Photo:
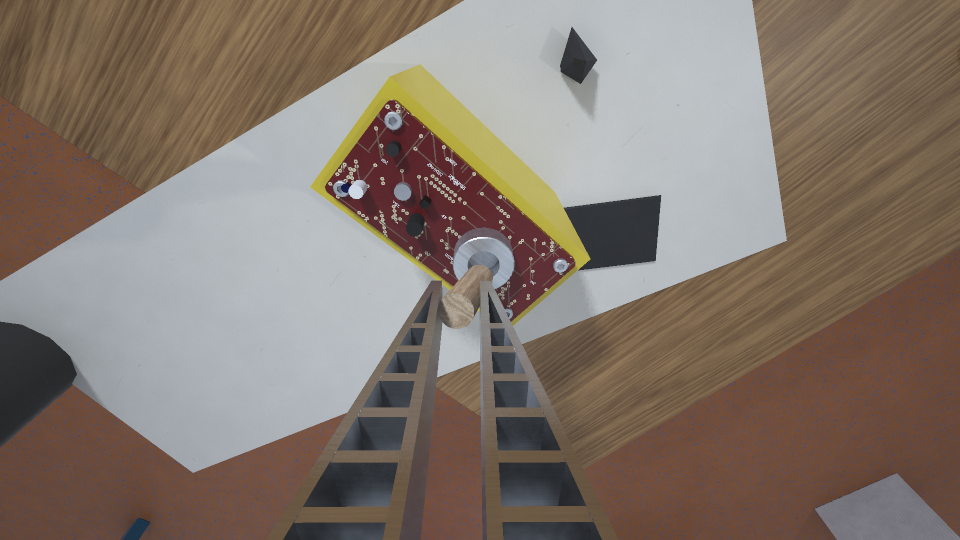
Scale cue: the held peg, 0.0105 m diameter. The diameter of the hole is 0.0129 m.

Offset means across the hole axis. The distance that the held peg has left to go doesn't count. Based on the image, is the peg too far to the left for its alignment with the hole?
Yes

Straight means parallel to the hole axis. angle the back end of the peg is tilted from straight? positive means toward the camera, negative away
+18°

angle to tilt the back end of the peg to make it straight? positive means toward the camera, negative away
-18°

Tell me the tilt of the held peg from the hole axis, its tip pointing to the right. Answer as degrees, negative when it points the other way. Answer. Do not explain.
9

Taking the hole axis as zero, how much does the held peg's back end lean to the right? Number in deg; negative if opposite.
-9
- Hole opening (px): (483, 265)
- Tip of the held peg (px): (479, 278)
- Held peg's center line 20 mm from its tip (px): (469, 291)
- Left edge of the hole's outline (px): (467, 266)
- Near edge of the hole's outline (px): (483, 251)
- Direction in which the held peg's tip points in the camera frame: [0.16, -0.20, 0.97]
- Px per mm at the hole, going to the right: 2.5
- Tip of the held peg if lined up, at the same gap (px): (484, 278)
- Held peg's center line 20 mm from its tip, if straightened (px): (479, 308)
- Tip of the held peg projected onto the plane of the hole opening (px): (478, 265)
